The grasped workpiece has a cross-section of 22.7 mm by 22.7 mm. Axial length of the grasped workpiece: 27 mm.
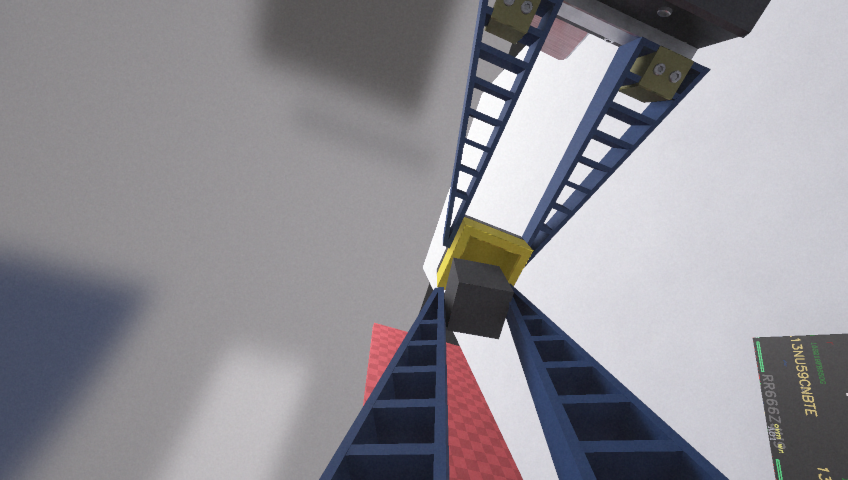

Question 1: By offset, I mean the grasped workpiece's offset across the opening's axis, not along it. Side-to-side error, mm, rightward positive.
-8.4 mm

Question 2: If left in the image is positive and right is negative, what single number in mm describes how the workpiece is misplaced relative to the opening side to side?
+8.4 mm

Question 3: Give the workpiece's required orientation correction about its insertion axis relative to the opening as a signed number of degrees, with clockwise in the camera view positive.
10°

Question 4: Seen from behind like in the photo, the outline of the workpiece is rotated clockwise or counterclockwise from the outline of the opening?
counterclockwise

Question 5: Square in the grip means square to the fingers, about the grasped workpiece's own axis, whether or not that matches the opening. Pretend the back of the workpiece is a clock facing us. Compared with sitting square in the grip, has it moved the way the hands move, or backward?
It has moved the way the hands move, 16°.
